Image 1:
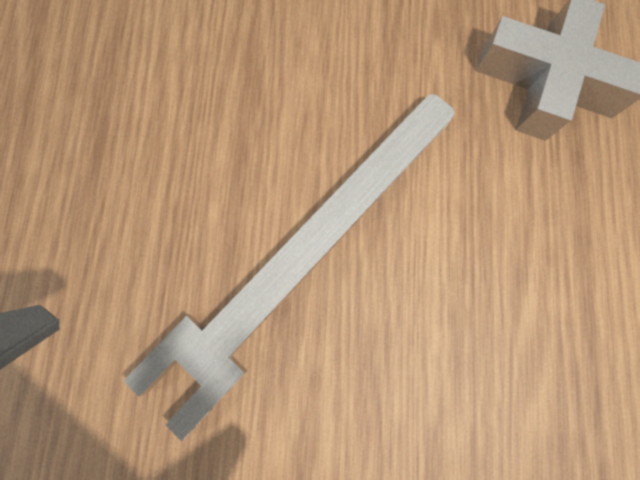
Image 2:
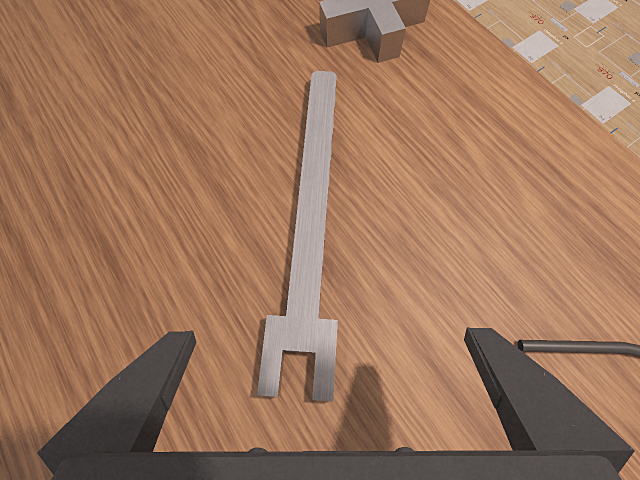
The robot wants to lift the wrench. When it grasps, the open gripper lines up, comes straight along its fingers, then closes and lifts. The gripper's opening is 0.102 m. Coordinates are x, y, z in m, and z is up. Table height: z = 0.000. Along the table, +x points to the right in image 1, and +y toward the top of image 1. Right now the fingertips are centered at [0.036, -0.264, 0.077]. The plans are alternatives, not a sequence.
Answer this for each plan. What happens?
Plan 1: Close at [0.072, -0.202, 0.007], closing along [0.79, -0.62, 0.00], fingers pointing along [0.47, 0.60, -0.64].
It's held firmly, and lifts cleanly.
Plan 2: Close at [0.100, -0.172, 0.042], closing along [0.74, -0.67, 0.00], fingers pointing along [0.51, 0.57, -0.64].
The fingers miss it, and close on air.
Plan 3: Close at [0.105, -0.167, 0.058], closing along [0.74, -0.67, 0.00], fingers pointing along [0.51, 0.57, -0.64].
The fingers miss it, and close on air.
